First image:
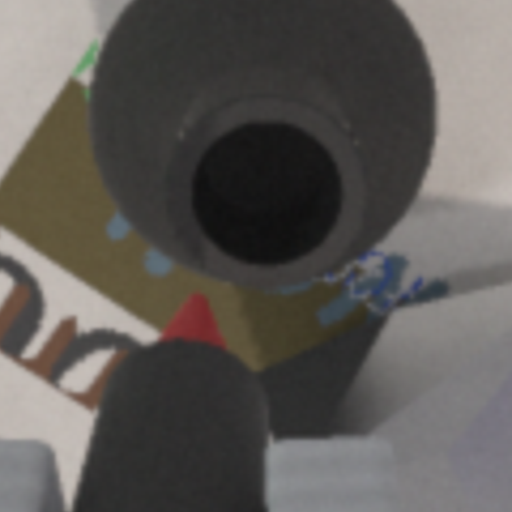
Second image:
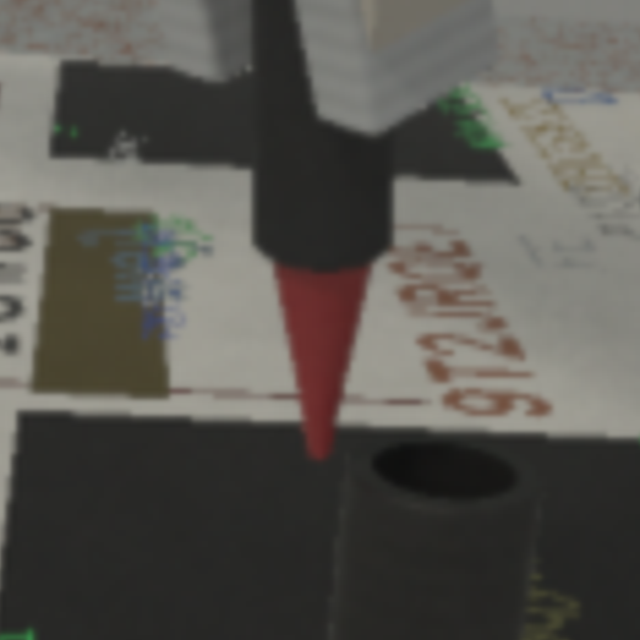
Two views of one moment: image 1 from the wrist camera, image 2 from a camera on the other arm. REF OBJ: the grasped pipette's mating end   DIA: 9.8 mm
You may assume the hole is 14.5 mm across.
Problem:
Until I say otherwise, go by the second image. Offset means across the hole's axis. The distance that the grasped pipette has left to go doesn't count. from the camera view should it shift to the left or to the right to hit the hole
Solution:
to the right
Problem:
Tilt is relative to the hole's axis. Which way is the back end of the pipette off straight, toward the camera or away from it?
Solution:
Toward the camera, by 3°.
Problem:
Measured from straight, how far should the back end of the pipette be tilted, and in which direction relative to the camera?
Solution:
3°, away from the camera
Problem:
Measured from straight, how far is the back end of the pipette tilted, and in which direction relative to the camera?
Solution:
3°, toward the camera
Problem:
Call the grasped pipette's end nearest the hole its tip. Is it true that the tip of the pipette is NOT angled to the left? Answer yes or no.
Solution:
yes
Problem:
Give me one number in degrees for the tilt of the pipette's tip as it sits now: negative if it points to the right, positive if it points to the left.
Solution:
-4°
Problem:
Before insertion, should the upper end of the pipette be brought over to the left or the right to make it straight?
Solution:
right
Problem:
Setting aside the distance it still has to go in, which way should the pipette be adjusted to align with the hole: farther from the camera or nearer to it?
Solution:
Farther
